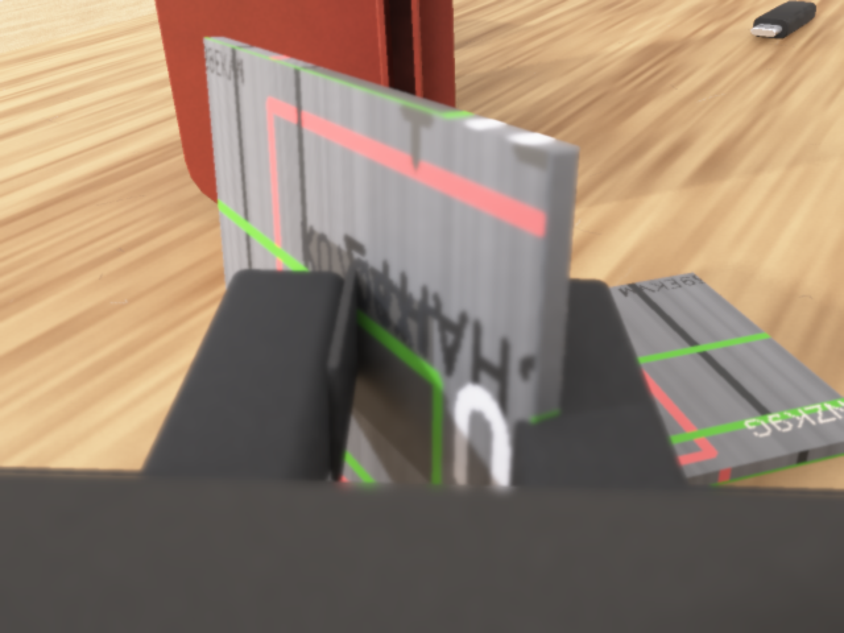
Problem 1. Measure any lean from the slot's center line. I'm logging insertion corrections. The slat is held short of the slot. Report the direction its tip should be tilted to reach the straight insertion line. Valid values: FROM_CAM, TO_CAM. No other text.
TO_CAM
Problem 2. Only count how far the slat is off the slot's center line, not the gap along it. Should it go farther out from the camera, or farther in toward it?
Farther in toward the camera, 16.6 mm.
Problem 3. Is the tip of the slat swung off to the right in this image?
No.
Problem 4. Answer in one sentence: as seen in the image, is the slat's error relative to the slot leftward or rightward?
Its error is leftward.
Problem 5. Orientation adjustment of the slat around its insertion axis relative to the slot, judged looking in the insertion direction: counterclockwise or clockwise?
counterclockwise
